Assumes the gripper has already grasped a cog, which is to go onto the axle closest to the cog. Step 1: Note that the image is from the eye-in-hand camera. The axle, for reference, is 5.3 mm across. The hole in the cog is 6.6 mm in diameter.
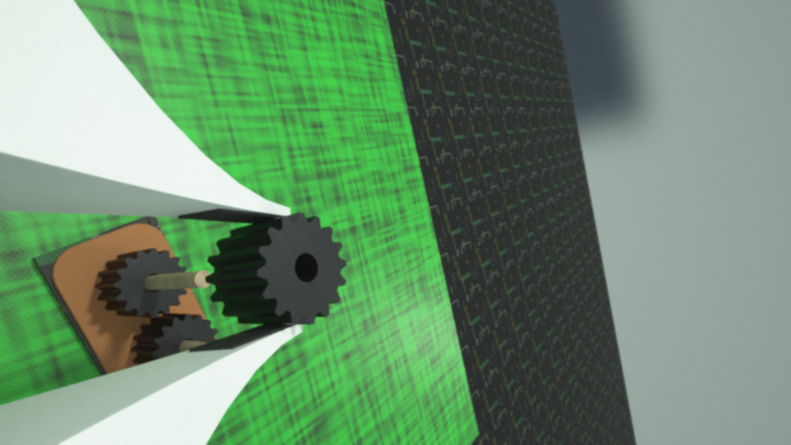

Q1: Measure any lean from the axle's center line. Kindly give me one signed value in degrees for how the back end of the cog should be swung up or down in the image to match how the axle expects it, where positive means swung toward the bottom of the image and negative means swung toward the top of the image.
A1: +2°
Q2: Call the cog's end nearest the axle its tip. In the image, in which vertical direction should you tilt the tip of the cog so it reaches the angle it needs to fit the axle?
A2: Up
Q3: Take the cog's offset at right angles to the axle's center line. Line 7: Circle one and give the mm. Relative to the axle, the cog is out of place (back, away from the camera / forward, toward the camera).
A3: Forward, toward the camera, 2.1 mm
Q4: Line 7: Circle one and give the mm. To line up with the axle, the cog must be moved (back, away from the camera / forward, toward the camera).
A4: Back, away from the camera, 2.1 mm
